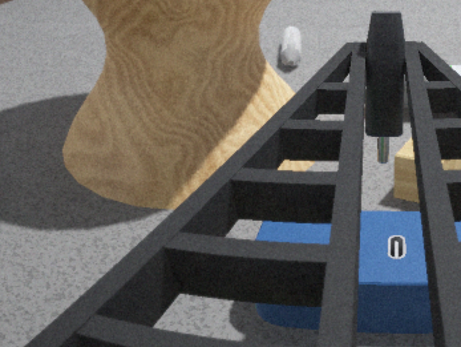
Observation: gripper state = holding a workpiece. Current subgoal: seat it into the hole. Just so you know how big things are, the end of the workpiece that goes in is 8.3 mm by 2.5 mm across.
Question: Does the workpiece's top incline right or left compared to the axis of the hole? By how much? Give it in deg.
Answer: 1 degree right

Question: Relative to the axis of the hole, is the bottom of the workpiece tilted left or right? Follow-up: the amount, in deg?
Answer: 1 degree left

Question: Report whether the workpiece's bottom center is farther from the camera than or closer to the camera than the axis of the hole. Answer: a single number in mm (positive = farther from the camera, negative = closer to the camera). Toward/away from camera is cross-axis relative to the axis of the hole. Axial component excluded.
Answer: -4

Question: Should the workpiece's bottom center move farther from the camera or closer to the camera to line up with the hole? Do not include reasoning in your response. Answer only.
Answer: Farther

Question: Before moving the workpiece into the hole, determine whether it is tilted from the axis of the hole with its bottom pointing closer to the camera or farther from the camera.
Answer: Closer

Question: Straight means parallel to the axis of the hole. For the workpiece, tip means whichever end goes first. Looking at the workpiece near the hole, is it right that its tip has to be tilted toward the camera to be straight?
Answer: No
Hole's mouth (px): (396,246)
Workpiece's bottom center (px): (382,158)
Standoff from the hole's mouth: 29 mm
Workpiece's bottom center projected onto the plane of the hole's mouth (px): (382,256)
